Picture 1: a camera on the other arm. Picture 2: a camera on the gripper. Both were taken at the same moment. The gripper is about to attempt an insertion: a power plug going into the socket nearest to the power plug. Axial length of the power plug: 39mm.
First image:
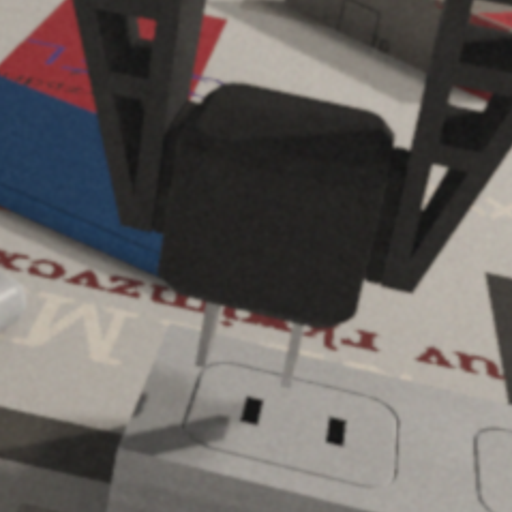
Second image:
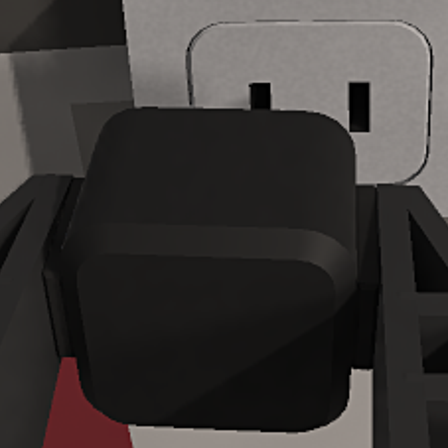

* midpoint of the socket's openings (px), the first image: (294, 420)
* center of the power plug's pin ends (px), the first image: (245, 367)
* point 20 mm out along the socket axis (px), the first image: (322, 301)
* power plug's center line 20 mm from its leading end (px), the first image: (269, 247)
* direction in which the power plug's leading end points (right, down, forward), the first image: [-0.16, 0.92, 0.37]
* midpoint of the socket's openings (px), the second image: (310, 108)
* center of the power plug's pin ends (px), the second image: (239, 126)
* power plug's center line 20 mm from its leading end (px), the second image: (225, 226)
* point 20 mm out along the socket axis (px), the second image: (308, 196)
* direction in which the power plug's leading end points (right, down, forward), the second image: [0.05, -0.61, 0.79]
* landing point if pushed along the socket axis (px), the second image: (242, 102)
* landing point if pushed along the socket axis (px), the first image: (237, 403)

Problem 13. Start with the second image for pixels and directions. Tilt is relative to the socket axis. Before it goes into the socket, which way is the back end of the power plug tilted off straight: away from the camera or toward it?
The back end is tilted 2° away from the camera.

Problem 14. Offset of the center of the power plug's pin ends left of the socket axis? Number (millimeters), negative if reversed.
+8.7

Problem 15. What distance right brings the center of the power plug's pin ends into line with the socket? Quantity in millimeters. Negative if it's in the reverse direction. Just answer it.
+8.7

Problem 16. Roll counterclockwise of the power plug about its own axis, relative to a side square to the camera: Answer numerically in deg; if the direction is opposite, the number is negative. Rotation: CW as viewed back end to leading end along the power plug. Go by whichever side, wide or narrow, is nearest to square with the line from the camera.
+8

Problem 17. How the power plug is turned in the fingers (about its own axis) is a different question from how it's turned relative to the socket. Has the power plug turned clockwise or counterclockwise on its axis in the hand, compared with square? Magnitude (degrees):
0 degrees

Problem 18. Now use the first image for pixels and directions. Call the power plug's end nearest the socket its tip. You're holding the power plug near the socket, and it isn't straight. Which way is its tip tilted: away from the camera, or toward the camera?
away
